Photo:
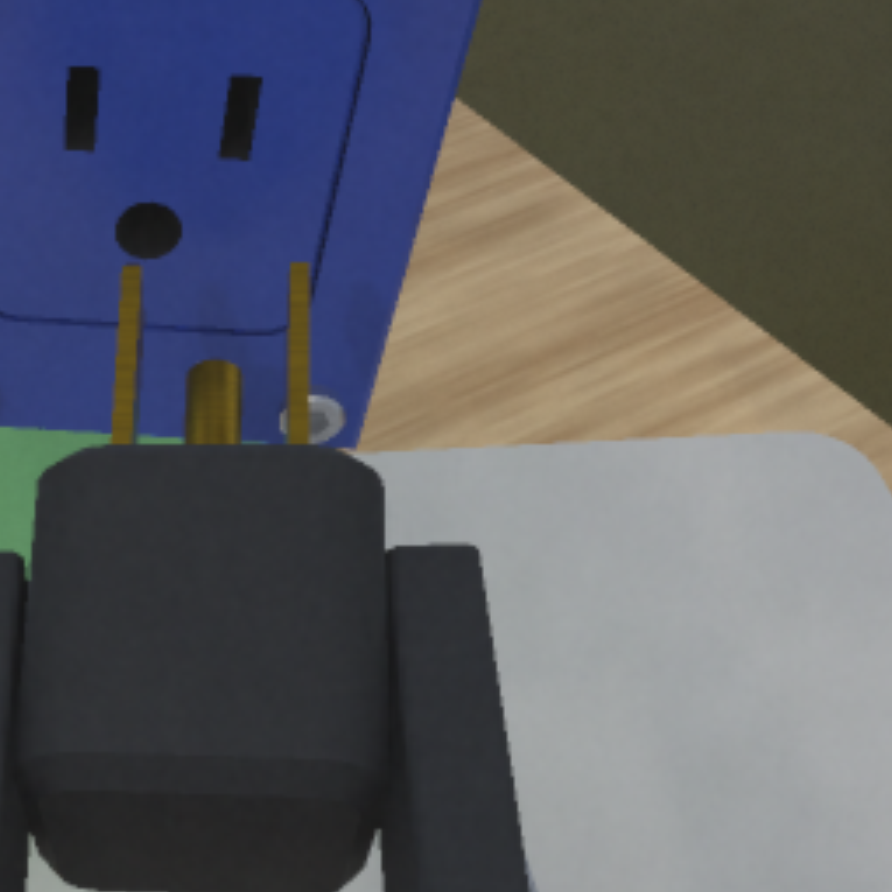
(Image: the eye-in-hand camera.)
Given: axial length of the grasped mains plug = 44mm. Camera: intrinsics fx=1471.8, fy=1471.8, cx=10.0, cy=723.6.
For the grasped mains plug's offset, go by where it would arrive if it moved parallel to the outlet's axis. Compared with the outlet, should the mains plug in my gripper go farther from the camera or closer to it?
It should go closer to the camera.

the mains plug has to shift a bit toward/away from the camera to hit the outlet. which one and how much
toward, 6.4 mm

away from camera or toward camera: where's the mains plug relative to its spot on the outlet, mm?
away from camera, 6.4 mm

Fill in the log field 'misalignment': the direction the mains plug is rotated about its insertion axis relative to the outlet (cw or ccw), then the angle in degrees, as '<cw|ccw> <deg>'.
ccw 7

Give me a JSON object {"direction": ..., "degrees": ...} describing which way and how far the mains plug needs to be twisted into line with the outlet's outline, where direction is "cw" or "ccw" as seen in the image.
{"direction": "cw", "degrees": 7}

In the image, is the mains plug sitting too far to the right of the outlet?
Yes

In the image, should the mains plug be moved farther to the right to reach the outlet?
No

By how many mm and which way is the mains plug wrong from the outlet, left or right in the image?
5.1 mm right

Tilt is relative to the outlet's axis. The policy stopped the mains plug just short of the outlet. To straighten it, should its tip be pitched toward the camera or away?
Its tip should be pitched away from the camera.

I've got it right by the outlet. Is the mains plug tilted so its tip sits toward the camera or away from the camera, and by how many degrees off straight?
Tip toward the camera, 13°

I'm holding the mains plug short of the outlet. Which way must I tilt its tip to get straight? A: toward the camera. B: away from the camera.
B
